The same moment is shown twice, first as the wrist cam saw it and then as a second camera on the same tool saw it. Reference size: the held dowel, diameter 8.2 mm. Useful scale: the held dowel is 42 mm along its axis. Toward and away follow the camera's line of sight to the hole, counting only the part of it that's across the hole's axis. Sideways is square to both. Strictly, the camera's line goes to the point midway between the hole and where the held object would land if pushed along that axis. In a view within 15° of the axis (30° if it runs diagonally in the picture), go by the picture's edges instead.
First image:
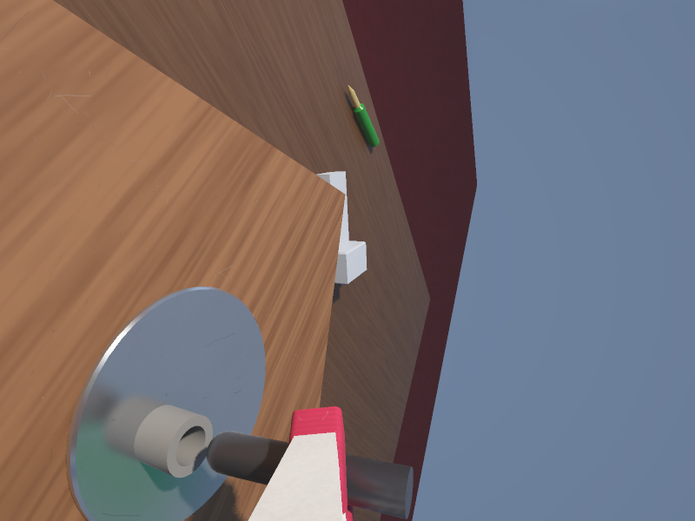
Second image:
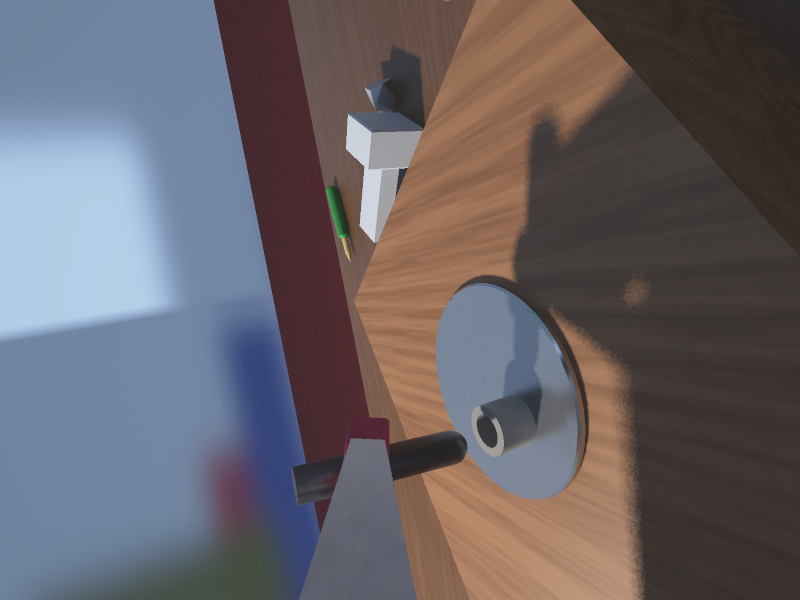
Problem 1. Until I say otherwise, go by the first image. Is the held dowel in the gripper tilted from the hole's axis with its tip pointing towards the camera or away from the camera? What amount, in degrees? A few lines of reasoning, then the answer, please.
If it were straight, the held dowel would be seen about 53° from end-on
It's seen about 57° from end-on
Its rear end leans 57 - 53 = 4° away from the camera, so its tip points towards the camera
So: Towards, 4 degrees
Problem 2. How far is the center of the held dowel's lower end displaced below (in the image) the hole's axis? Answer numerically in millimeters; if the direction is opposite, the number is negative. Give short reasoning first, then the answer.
Tip at (210, 448), hole at (191, 445)
Gap along the axis ≈ 6.3 mm
Pushed straight in, it lands at (189, 440)
Its miss has a component of 4.1 px up in the image
Scale that way ≈ 5.23 px/mm
Offset = 4.1 / 5.23 = 0.8 mm
So: -0.8
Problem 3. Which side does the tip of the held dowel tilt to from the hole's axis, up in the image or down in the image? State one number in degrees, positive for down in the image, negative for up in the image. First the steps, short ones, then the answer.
Tip at (210, 448)
30 mm back along its center line: (345, 478)
If it were straight, that would be at (338, 495)
The difference has a component of 18.9 px up in the image
At about 6.21 px/mm, that's 18.9 / 6.21 = 3.0 mm
Its rear end leans asin(3.0 / 30) = 6° that way, so its tip points down in the image
So: 6
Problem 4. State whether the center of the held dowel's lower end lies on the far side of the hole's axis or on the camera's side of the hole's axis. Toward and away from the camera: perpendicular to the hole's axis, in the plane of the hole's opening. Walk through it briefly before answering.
The first image: tip at (210, 448), hole at (191, 445)
The second image: tip at (465, 443), hole at (486, 431)
Let g be the gap along the axis, d the offset away from the first image's camera, and s the offset downward in the first image
s ≈ -0.8 mm
In the first image it looks 3.9 mm out along the axis: 0.77 g + 0.63 d = 3.9
In the second image it looks 1.0 mm across the axis (down is positive): -0.93 d + 0.37 s = 1.0
Solving: g = 6.2 mm, d = -1.4 mm
So: Camera's side
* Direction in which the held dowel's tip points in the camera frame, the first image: [-0.94, -0.03, 0.34]
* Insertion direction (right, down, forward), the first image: [-0.90, -0.08, 0.43]
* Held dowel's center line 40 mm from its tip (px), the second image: (302, 484)
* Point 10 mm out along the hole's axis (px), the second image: (453, 443)
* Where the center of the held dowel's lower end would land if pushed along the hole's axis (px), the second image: (486, 436)
